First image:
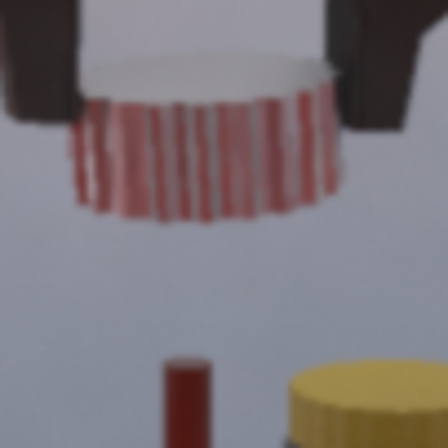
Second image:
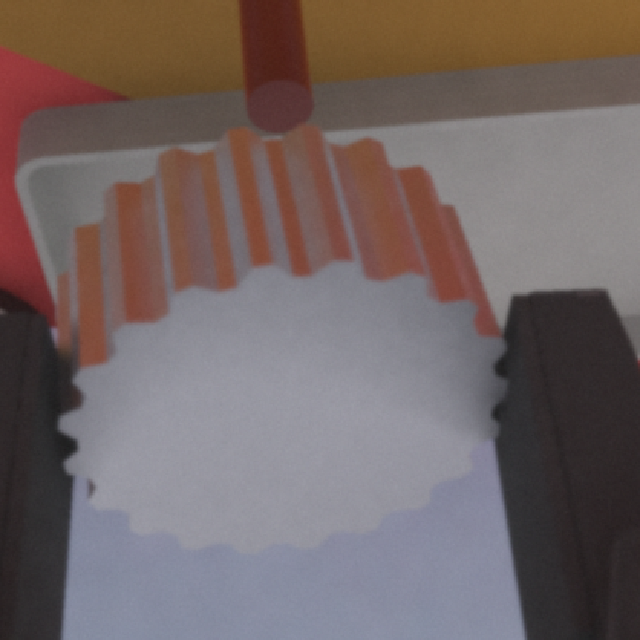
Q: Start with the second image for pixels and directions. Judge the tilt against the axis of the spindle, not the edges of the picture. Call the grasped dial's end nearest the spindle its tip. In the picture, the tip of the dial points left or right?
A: left
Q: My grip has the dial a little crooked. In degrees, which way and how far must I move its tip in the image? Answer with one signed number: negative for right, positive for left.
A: -5°
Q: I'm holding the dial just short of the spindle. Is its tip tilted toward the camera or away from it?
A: Away from the camera.
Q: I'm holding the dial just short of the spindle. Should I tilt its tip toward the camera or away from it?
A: Toward the camera.
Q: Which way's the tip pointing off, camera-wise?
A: Away from the camera.
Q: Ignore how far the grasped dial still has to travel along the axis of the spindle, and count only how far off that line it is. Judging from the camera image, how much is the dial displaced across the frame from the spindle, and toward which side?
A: 3 mm toward the left
